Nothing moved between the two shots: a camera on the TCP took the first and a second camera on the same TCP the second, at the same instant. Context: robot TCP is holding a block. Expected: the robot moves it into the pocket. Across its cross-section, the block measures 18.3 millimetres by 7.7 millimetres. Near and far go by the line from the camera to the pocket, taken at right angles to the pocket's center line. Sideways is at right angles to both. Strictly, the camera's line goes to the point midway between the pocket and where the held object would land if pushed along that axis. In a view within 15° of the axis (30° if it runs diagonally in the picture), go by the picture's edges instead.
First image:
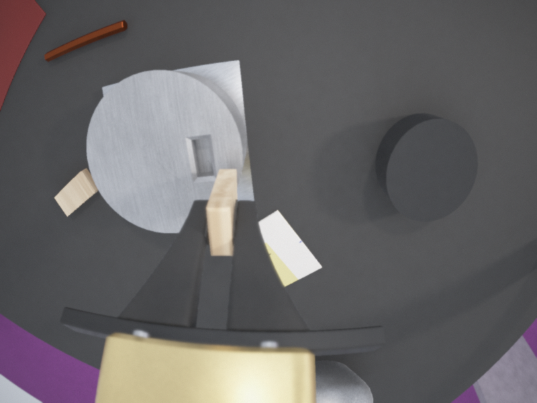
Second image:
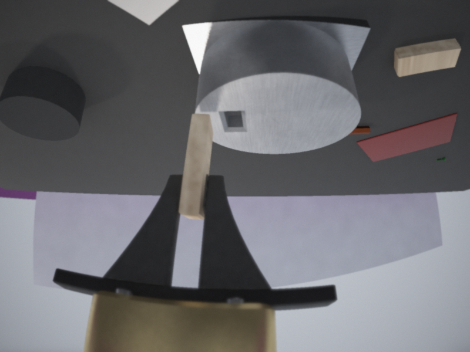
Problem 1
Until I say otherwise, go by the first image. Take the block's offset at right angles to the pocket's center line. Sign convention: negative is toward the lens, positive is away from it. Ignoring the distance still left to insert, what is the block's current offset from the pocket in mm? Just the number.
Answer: 4
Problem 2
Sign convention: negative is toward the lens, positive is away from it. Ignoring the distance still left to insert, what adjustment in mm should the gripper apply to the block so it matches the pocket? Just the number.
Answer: -4
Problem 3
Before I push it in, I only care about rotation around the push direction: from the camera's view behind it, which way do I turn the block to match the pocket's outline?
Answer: Counterclockwise
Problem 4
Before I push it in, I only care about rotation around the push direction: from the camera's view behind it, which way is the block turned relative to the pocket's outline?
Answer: Clockwise
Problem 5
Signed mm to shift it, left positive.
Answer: 18 mm
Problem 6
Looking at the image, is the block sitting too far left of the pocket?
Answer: No
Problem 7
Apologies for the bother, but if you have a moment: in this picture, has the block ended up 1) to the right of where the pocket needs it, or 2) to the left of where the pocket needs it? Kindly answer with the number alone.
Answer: 1
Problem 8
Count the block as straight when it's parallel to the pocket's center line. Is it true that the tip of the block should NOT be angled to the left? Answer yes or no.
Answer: yes
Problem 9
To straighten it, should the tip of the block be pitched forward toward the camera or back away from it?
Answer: The tip should be pitched forward toward the camera.
